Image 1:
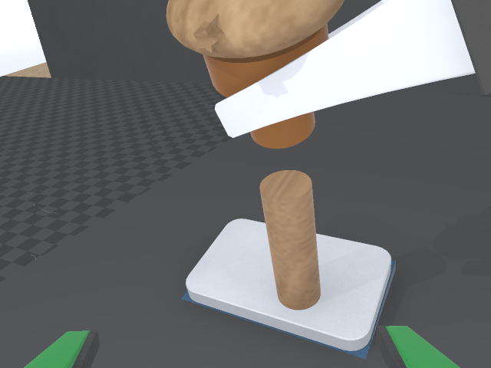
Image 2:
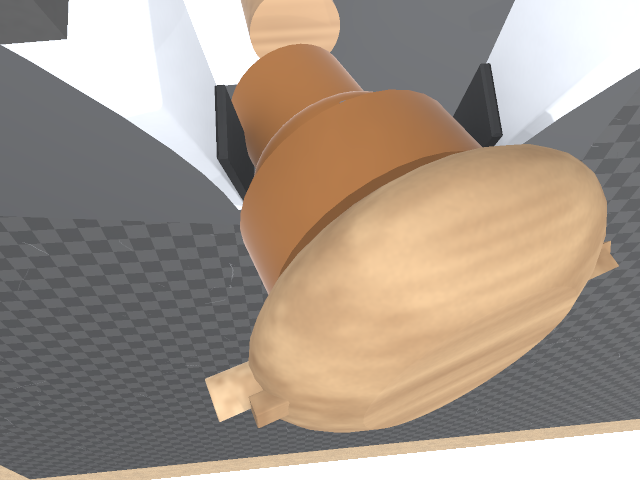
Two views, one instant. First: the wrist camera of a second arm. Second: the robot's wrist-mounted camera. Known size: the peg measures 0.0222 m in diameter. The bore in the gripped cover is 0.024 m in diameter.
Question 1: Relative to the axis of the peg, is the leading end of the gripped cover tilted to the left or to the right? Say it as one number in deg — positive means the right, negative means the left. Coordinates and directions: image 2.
-12
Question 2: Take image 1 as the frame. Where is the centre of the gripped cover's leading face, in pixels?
(282, 126)
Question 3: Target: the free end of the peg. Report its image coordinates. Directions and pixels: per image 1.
(285, 184)
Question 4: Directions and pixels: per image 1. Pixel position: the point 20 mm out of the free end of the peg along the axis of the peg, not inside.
(280, 143)
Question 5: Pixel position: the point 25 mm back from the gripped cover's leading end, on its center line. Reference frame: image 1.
(271, 74)
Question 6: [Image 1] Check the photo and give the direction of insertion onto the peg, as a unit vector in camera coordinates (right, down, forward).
[0.16, 0.81, 0.57]
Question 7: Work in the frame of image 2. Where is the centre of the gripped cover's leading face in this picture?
(289, 101)
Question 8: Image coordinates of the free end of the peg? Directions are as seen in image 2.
(295, 31)
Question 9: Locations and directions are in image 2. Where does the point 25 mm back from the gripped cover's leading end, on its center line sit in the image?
(342, 178)
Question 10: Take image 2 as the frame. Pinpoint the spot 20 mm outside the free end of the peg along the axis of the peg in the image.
(313, 81)
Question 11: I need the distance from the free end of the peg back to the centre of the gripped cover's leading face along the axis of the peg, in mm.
24
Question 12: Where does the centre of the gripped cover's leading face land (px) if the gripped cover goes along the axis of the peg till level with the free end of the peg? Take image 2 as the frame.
(270, 38)
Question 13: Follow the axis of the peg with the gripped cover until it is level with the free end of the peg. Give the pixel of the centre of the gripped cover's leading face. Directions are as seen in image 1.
(288, 176)
